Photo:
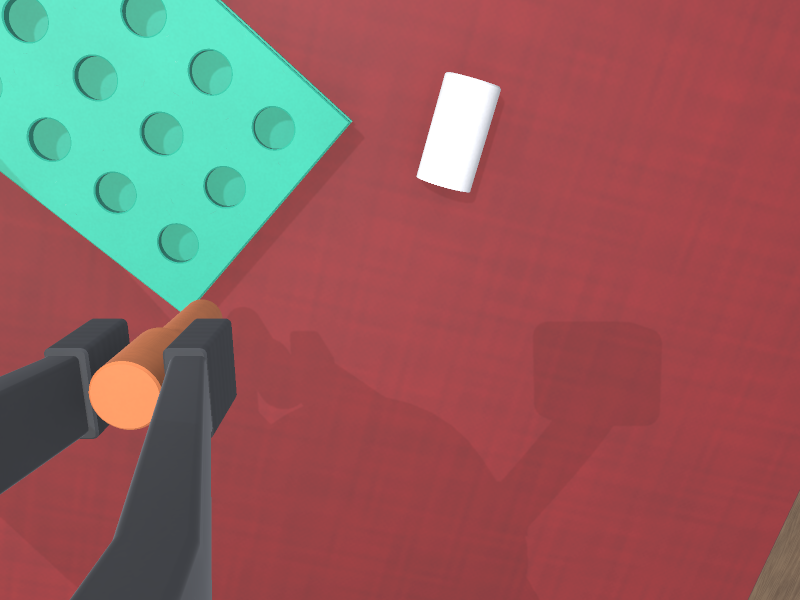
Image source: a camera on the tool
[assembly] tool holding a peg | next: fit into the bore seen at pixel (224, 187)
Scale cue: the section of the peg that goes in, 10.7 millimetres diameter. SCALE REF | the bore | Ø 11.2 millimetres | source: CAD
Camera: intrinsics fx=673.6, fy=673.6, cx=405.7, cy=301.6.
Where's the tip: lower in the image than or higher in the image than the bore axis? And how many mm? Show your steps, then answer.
Tip at (204, 316), bore at (224, 187)
Gap along the axis ≈ 9.8 mm
Pushed straight in, it lands at (213, 306)
Its miss has a component of 118.9 px down in the image
Scale that way ≈ 3.43 px/mm
Offset = 118.9 / 3.43 = 34.7 mm
Final answer: Lower, 34.7 mm
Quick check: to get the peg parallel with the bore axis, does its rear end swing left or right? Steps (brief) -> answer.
Tip at (204, 316)
50 mm back along its center line: (135, 386)
If it were straight, that would be at (143, 391)
The difference has a component of 7.6 px left
At about 4.83 px/mm, that's 7.6 / 4.83 = 1.6 mm
Its rear end leans asin(1.6 / 50) = 2° that way, so its tip points right
Final answer: Right
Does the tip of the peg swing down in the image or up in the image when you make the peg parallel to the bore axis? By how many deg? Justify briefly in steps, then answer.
Tip at (204, 316)
50 mm back along its center line: (135, 386)
If it were straight, that would be at (143, 391)
The difference has a component of 4.3 px up in the image
At about 4.42 px/mm, that's 4.3 / 4.42 = 1.0 mm
Its rear end leans asin(1.0 / 50) = 1° that way, so its tip points down in the image
Final answer: Up, 1°
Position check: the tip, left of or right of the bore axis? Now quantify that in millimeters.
Left, 6.1 mm
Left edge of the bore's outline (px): (204, 187)
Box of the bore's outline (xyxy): [204, 167, 244, 207]
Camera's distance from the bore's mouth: 19.8 cm
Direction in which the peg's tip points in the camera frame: [0.00, -0.27, 0.96]
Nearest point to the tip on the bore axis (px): (216, 192)
